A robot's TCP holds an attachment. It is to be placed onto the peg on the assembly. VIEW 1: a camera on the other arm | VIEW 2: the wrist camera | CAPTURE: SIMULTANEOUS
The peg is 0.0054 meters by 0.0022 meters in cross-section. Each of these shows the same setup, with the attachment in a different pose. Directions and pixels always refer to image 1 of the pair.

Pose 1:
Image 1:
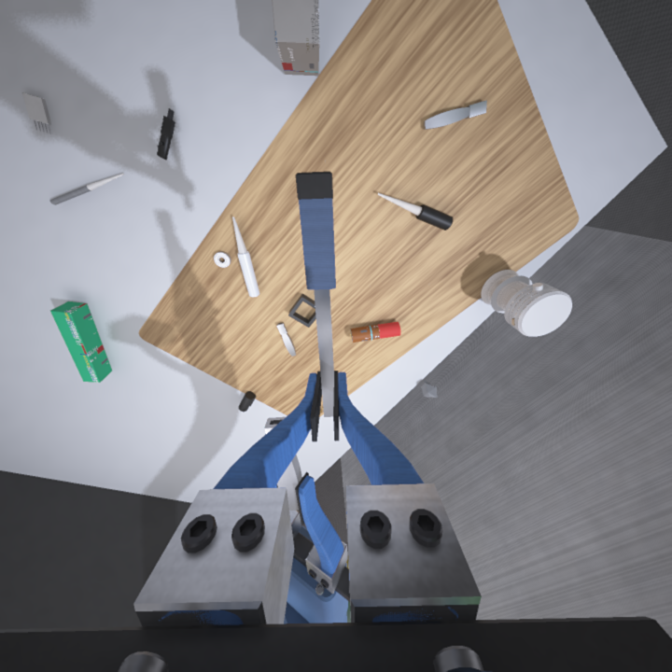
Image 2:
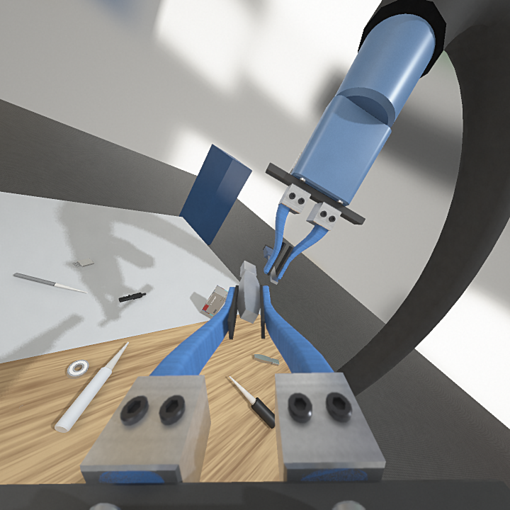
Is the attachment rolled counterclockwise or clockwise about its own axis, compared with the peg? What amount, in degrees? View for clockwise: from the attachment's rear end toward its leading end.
0°

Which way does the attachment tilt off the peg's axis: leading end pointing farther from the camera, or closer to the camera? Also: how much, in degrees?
2° farther

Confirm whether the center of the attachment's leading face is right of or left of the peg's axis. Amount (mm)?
24 mm left

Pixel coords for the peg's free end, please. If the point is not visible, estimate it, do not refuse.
(330, 415)

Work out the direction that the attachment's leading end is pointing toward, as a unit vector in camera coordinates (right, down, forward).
[-0.08, -0.92, -0.39]

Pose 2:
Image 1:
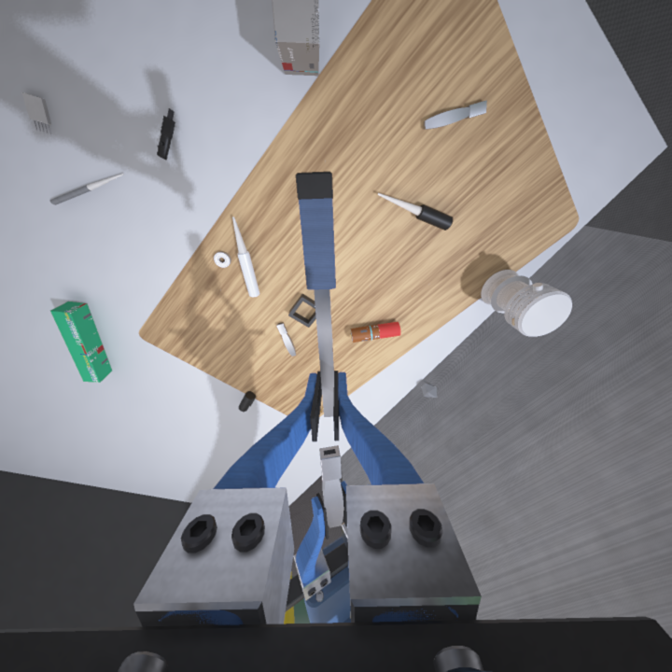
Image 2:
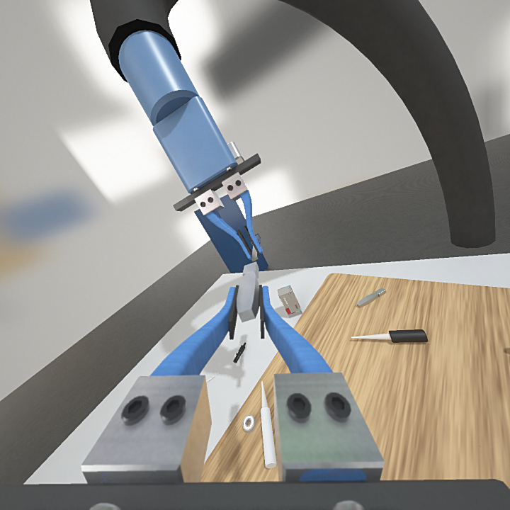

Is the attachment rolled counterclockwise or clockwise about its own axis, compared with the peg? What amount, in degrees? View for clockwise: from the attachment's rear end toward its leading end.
9° clockwise

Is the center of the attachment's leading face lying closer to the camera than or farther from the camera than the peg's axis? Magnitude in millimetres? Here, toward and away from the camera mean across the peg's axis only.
2 mm closer

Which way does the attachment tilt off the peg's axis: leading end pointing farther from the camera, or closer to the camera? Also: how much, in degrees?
0°

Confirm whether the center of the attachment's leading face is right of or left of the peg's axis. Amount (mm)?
1 mm left

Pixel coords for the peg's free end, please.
(330, 415)

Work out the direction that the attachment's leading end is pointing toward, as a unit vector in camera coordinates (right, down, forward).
[-0.04, -0.91, -0.42]

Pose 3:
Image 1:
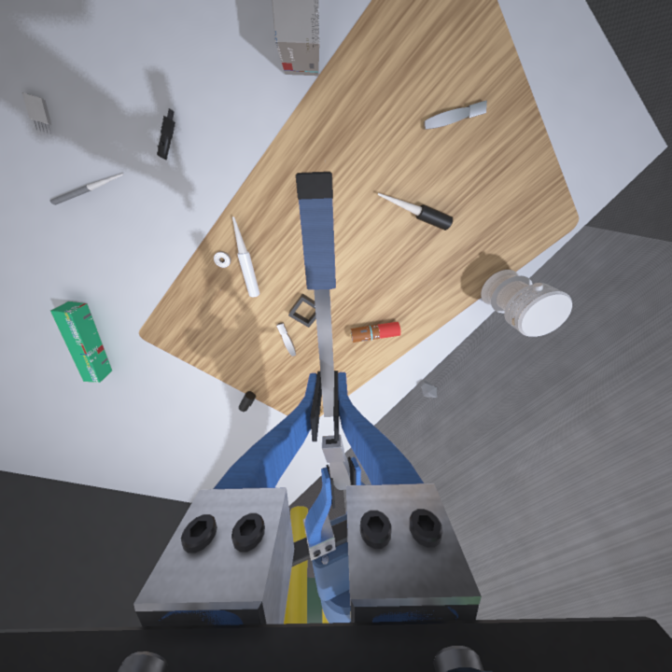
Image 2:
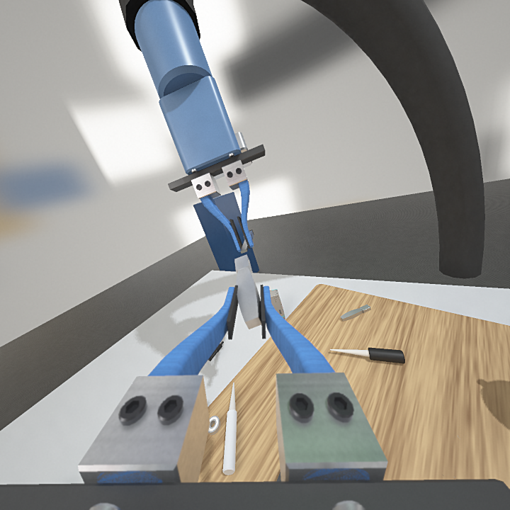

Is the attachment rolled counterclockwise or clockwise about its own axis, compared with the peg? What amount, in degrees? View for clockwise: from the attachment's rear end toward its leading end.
0°

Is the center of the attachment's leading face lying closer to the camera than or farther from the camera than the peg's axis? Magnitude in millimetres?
2 mm farther

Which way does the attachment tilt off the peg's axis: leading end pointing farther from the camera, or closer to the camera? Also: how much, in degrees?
13° closer

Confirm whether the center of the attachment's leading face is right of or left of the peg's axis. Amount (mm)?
0 mm

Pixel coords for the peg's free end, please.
(330, 415)

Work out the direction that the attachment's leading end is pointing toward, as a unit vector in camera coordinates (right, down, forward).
[-0.13, -0.77, -0.62]

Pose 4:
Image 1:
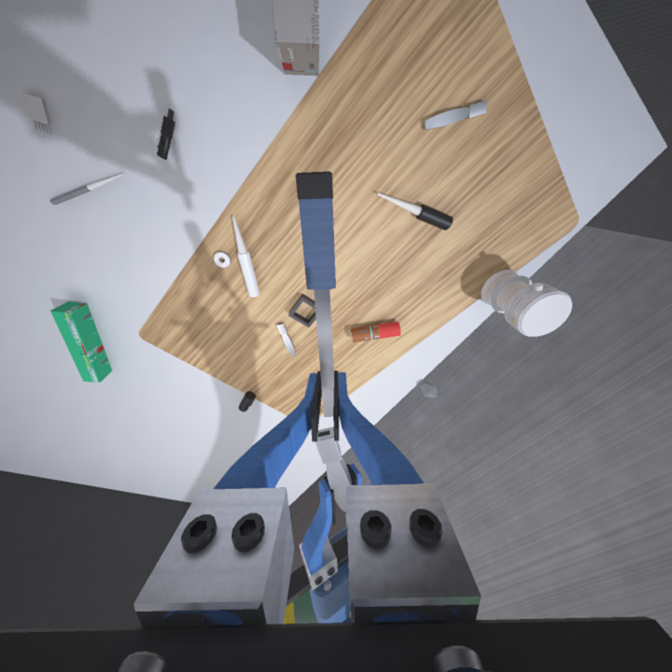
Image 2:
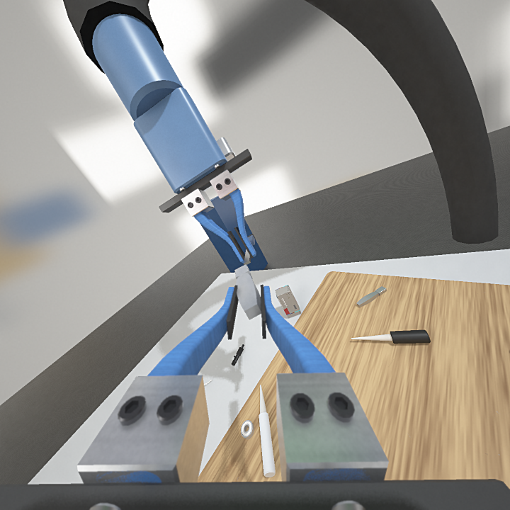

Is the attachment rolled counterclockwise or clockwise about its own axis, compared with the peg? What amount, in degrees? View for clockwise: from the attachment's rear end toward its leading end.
5° clockwise

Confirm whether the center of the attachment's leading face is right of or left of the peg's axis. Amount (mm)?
3 mm left

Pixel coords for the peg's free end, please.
(330, 415)

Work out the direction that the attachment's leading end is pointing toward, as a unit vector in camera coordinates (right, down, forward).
[-0.21, -0.88, -0.42]
